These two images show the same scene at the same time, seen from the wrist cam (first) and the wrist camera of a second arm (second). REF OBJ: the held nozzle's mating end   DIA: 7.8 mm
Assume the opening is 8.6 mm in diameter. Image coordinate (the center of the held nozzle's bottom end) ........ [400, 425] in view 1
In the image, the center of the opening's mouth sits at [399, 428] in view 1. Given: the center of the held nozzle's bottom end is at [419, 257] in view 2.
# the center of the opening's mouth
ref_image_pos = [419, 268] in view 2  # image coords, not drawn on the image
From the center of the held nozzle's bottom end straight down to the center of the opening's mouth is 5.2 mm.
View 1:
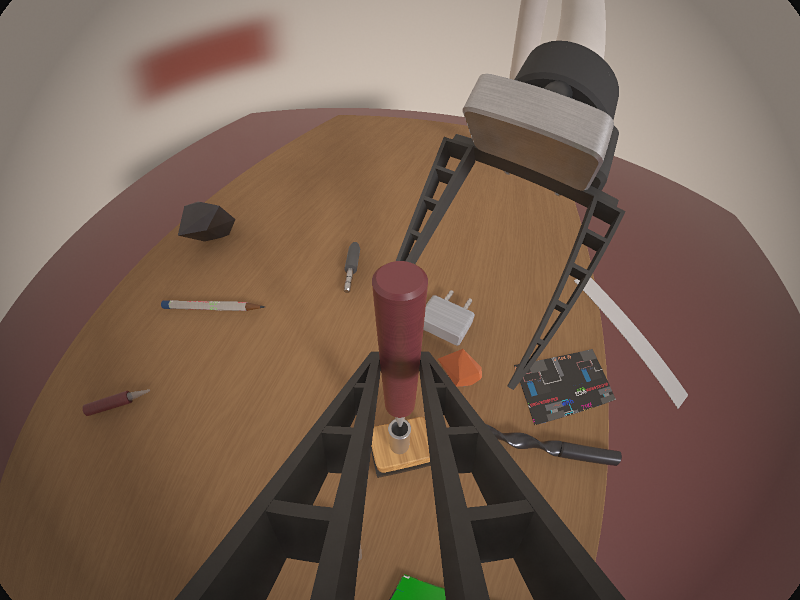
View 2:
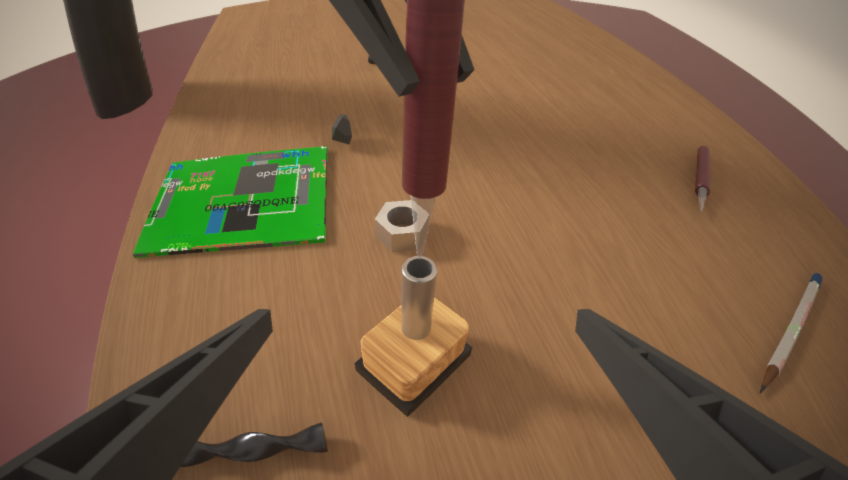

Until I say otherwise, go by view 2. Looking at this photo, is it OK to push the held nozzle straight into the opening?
Yes. It's lined up and straight, so guide it straight in.
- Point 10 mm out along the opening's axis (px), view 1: [399, 422]
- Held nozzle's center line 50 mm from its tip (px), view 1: [400, 382]
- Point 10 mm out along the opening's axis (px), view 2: [420, 247]
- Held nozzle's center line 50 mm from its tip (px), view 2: [428, 119]
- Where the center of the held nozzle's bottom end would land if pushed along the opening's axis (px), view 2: [418, 267]
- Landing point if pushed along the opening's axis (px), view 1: [399, 428]
